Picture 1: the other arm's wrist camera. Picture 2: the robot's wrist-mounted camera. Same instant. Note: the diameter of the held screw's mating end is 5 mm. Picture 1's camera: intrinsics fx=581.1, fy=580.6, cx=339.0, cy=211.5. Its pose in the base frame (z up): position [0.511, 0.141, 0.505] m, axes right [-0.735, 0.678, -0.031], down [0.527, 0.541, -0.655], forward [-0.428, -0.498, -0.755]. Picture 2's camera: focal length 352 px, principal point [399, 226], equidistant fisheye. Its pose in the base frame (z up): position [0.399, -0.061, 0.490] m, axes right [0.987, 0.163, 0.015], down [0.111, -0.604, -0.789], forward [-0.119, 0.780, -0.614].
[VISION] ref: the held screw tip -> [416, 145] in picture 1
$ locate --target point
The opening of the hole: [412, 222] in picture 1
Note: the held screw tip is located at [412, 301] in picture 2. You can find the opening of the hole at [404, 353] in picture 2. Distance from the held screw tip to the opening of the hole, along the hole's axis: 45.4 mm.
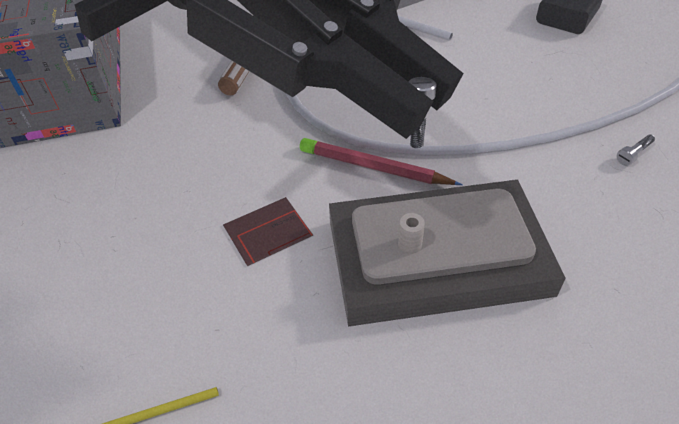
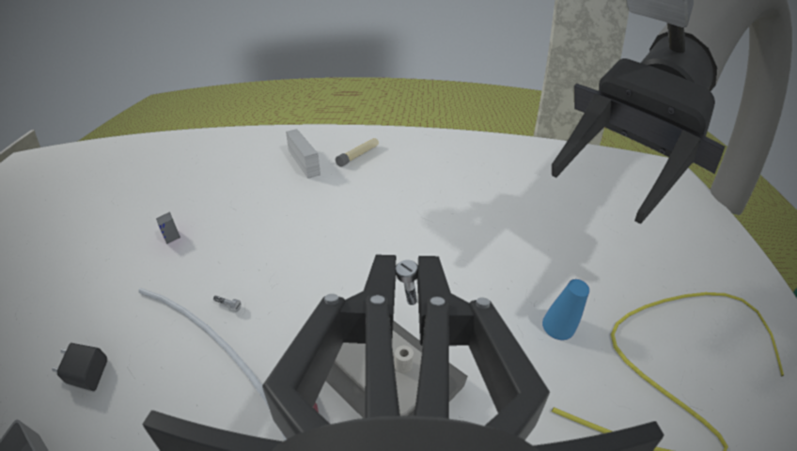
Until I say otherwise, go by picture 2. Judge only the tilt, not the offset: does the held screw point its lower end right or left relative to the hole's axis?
right

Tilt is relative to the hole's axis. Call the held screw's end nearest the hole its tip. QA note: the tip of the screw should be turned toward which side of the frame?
Left

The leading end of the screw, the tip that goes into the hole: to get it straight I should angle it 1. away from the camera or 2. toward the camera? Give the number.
2

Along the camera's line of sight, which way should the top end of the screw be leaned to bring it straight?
Away from the camera
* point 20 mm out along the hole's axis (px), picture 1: [415, 189]
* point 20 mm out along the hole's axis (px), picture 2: [405, 332]
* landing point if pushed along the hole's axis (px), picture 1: [409, 226]
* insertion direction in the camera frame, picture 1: [0.03, 0.66, 0.75]
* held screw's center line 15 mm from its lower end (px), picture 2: [408, 281]
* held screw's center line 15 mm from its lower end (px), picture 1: [419, 108]

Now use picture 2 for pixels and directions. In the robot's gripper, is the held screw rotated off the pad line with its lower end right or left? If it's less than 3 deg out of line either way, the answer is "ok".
right
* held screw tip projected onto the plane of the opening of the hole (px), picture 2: [408, 352]
